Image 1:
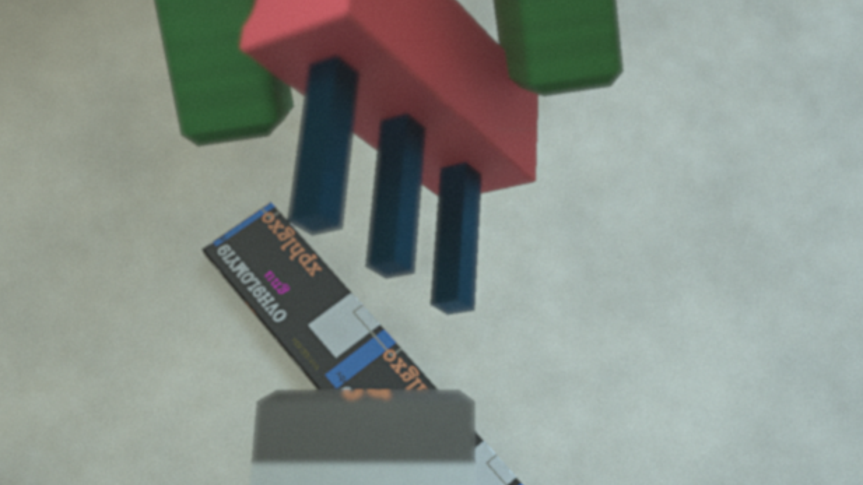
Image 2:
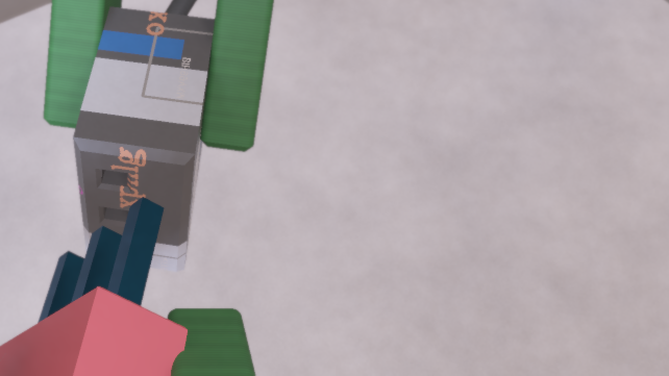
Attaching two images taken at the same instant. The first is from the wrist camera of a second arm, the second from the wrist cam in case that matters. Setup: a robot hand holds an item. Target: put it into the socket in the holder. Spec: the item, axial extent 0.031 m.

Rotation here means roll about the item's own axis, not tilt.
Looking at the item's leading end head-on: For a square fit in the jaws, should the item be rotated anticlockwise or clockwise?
Clockwise
